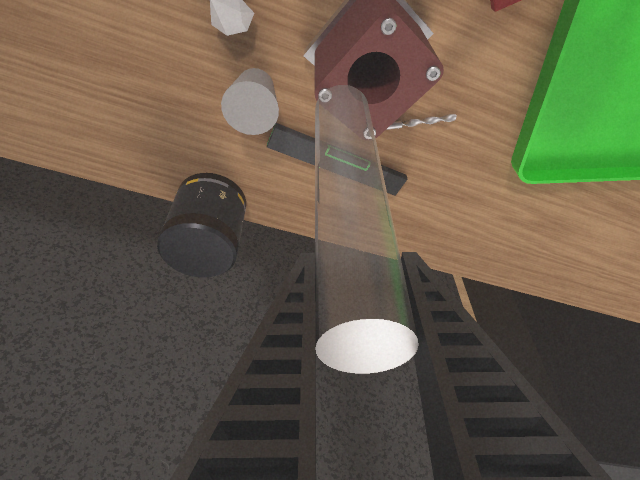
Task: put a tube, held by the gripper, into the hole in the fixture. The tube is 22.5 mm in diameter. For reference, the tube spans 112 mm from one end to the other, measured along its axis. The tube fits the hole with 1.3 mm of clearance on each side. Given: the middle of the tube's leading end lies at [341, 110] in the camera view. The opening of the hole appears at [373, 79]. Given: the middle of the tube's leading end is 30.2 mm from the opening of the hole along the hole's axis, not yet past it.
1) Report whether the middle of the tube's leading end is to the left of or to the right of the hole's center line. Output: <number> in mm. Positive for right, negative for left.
-16
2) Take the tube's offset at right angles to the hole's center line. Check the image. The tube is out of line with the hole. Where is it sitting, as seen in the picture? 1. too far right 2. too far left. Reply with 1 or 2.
2
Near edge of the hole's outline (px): [369, 52]
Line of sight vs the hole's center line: 24 degrees
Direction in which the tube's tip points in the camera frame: [-0.01, -0.69, 0.72]
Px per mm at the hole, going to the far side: 2.0
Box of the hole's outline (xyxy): [347, 51, 400, 103]
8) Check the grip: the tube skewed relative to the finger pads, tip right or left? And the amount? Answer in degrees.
0 degrees
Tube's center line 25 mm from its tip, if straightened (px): [344, 141]
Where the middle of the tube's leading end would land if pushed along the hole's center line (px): [338, 80]
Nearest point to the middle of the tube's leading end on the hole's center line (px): [381, 108]
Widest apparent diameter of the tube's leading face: 48 px
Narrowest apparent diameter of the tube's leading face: 44 px
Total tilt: 0 degrees
